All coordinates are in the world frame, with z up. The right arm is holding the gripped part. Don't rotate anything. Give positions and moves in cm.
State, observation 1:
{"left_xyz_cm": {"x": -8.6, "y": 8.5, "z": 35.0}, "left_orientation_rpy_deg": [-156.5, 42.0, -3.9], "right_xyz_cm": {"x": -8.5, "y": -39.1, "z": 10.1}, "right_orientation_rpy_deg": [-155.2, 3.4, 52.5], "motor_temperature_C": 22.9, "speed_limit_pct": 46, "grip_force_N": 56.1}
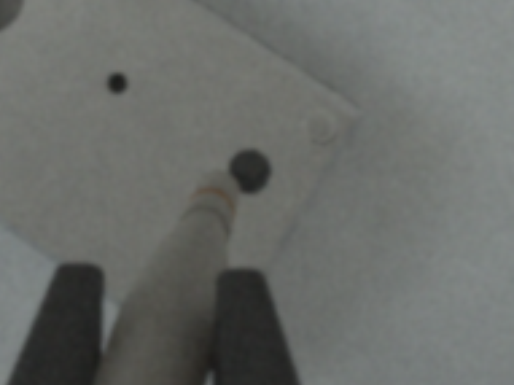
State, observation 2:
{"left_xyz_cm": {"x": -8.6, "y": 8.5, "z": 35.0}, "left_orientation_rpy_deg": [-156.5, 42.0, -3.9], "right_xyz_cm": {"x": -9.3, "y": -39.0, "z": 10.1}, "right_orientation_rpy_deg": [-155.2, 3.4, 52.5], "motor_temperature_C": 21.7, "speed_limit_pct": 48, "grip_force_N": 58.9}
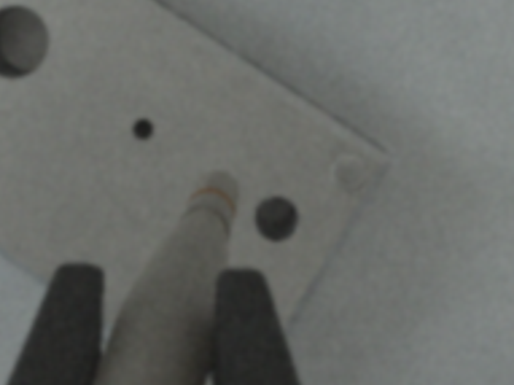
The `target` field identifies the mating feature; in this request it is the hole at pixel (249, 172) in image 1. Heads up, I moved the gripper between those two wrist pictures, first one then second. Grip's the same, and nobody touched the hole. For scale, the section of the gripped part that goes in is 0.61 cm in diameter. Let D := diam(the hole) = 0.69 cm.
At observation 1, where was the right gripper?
{"x": -8.5, "y": -39.1, "z": 10.1}
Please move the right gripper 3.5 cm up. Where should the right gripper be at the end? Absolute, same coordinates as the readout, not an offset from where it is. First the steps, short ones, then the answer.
Now at {"x": -9.3, "y": -39.0, "z": 10.1}
Move by {"x": 0.0, "y": 0.0, "z": 3.5}
x: -9.3 + 0.0 = -9.3
y: -39.0 + 0.0 = -39.0
z: 10.1 + 3.5 = 13.6
=> {"x": -9.3, "y": -39.0, "z": 13.6}
